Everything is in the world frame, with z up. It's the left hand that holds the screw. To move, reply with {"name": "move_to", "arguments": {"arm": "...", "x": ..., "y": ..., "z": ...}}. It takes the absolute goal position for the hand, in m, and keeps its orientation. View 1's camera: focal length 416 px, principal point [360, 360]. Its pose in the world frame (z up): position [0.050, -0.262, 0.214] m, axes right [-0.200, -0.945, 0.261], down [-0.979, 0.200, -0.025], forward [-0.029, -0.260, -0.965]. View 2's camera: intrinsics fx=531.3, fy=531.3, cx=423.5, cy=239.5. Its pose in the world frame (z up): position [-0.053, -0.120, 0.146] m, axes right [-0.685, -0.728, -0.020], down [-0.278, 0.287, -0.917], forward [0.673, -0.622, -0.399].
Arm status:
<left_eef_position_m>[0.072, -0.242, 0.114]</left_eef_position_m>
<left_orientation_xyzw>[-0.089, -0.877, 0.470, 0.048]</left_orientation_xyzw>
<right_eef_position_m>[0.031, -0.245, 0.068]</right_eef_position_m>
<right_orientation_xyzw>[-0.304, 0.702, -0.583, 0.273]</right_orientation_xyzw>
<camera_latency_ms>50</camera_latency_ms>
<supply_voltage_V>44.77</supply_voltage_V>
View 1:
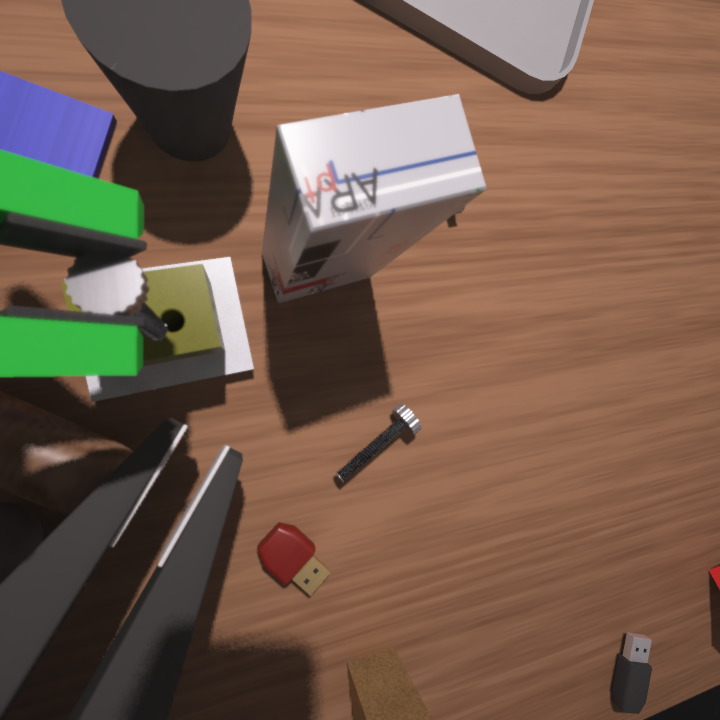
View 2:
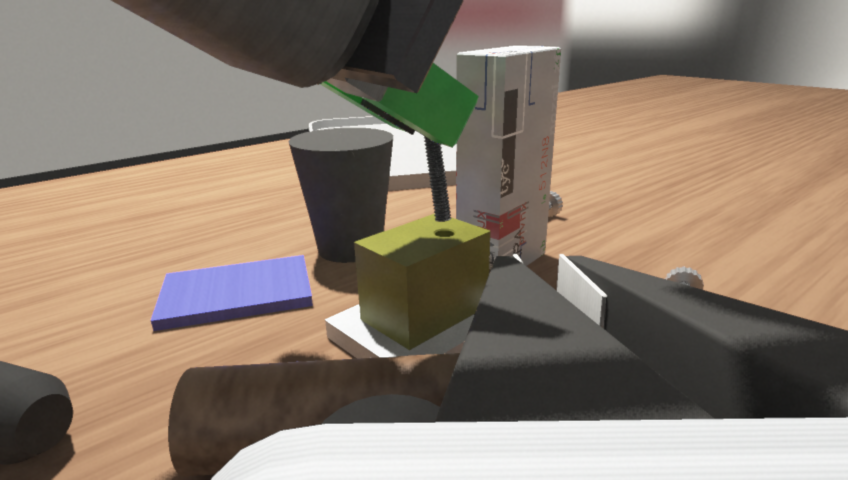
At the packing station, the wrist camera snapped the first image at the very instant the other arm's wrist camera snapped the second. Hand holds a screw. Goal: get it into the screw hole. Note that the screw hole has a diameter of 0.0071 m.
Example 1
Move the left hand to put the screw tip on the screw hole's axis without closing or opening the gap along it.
{"name": "move_to", "arguments": {"arm": "left", "x": 0.075, "y": -0.246, "z": 0.114}}
